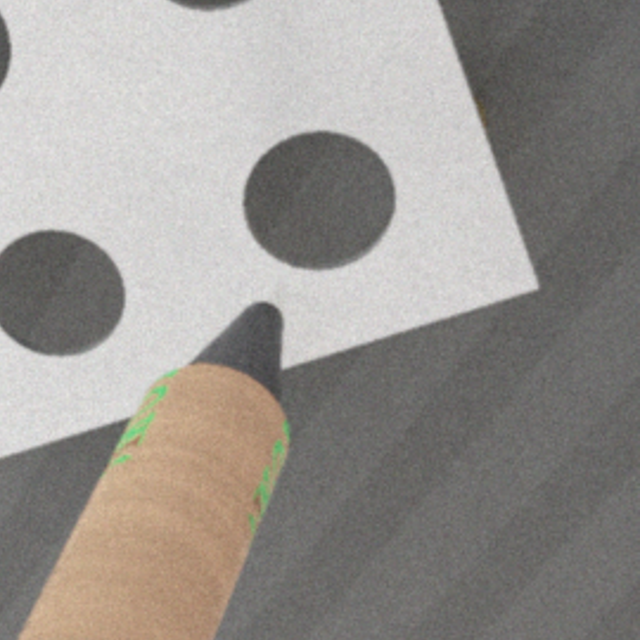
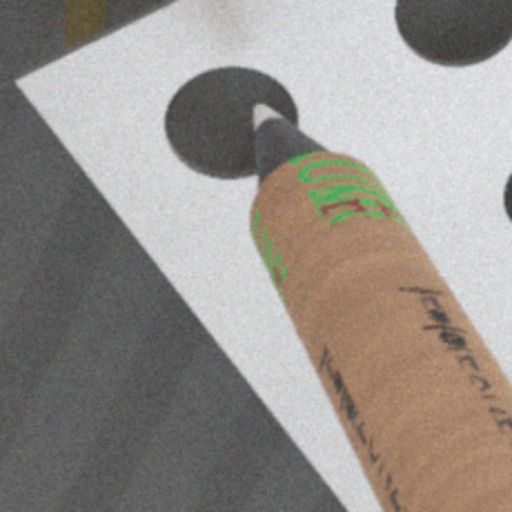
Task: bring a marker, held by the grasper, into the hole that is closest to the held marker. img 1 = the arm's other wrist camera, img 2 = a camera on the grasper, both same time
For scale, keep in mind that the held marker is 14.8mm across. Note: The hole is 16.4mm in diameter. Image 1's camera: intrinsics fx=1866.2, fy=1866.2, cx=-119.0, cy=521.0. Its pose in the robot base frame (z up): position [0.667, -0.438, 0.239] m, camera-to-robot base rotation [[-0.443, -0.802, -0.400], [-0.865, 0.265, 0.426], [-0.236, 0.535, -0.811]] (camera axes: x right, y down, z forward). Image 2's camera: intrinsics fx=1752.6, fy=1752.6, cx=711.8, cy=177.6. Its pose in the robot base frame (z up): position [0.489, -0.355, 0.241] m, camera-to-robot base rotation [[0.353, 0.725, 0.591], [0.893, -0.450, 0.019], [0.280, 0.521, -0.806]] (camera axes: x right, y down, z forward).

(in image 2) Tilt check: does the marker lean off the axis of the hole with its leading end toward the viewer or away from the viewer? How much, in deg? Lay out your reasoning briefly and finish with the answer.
Leading end at [260, 109]
50 mm back along its center line: [374, 314]
If it were straight, that would be at [297, 363]
The difference has a component of 33.0 px toward the viewer
At about 8.29 px/mm, that's 33.0 / 8.29 = 4.0 mm
Its back end leans asin(4.0 / 50) = 5° that way, so its leading end points away from the viewer
Final answer: away, 5°
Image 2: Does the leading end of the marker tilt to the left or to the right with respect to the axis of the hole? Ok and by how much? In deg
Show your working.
Leading end at [260, 109]
50 mm back along its center line: [374, 314]
If it were straight, that would be at [297, 363]
The difference has a component of 82.4 px to the right
At about 10.62 px/mm, that's 82.4 / 10.62 = 7.8 mm
Its back end leans asin(7.8 / 50) = 9° that way, so its leading end points to the left
Final answer: left, 9°
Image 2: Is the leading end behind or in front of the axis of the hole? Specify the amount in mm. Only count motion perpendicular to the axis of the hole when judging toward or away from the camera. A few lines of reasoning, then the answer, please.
Image 2: leading end at [260, 109], hole at [232, 124]
Image 1: leading end at [278, 286], hole at [318, 202]
Let g be the gap along the axis, d the offset away from image 2's camera, and s the offset to the right in image 2
s ≈ 3.5 mm
In image 2 it looks -1.3 mm out along the axis: 0.5 g + 0.87 d - 0.01 s = -1.3
In image 1 it looks 9.2 mm out along the axis: 0.39 g - 0.92 d + 0.04 s = 9.2
Solving: g = 8.4 mm, d = -6.3 mm
Final answer: in front, 6.3 mm
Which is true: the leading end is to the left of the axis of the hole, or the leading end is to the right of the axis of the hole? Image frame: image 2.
right
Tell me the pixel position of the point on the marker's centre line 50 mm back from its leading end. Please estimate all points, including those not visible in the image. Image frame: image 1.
[151, 564]
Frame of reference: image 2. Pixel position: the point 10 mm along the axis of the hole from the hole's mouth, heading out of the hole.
[237, 165]
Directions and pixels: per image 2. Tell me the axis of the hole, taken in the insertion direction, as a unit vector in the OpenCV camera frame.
[-0.28, -0.52, 0.81]
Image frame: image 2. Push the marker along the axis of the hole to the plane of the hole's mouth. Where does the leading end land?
[255, 76]
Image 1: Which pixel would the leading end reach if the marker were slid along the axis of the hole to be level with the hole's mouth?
[283, 253]
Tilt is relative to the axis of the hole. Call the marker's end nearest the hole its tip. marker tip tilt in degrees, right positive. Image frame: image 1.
9
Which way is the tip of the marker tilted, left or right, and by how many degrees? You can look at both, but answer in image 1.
Right, 9 degrees
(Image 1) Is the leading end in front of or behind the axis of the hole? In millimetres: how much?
behind, 6.5 mm
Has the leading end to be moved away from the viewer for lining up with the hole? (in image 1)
no
